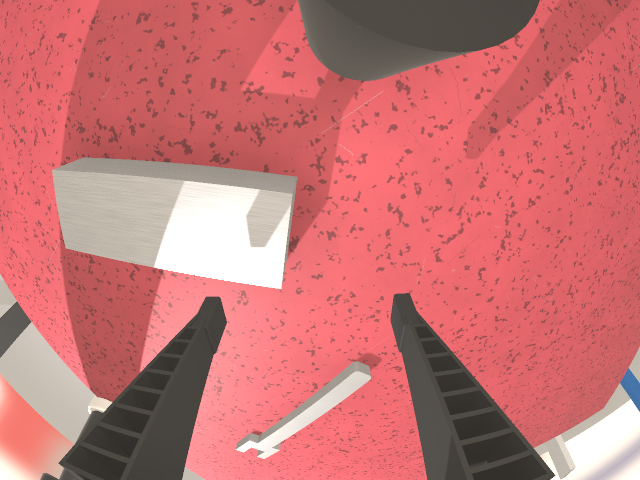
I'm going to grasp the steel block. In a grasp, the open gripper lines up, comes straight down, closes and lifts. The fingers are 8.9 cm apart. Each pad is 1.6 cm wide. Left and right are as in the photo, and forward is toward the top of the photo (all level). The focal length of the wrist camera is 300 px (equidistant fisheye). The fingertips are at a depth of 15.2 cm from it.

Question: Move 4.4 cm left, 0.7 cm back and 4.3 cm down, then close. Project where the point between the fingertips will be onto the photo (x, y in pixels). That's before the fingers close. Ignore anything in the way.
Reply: (243, 276)

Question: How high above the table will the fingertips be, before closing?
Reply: 2.0 cm

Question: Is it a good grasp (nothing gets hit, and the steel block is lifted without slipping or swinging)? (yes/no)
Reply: no
